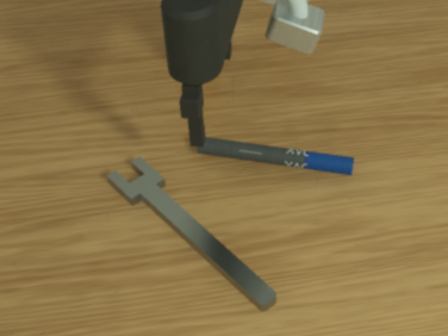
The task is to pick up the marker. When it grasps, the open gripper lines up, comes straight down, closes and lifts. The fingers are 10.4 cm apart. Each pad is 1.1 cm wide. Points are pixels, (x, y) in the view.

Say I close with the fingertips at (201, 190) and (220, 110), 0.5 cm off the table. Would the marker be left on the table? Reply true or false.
false
